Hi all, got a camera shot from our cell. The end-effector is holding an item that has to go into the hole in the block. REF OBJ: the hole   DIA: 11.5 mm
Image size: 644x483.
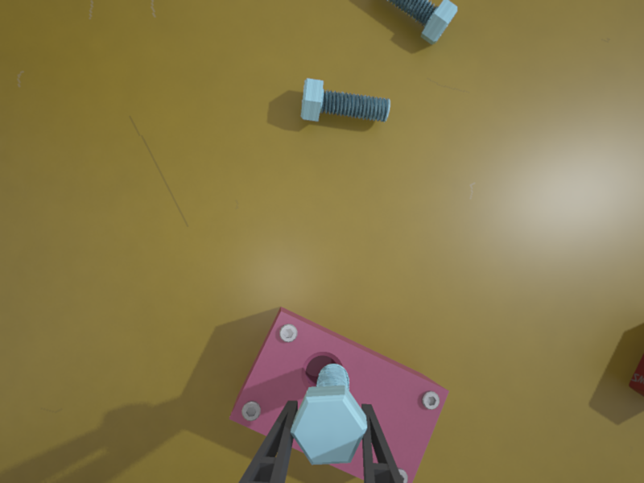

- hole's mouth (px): x=322, y=373
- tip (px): x=333, y=378
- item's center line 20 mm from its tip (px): x=331, y=403
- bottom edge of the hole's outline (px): x=322, y=390
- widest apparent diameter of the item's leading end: 30 px
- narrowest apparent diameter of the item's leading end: 29 px
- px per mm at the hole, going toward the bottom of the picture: 3.0
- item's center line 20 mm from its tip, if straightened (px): x=344, y=397
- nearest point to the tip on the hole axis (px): x=325, y=379
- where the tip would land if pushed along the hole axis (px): x=330, y=372

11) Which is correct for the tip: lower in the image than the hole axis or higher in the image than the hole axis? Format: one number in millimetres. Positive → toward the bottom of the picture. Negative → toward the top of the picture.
-0.3

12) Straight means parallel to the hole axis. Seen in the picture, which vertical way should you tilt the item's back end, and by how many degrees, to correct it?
Up, 5°

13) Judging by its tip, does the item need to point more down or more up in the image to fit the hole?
down

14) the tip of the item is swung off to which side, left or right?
right

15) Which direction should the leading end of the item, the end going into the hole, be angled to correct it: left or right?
left
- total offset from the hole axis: 2.7 mm
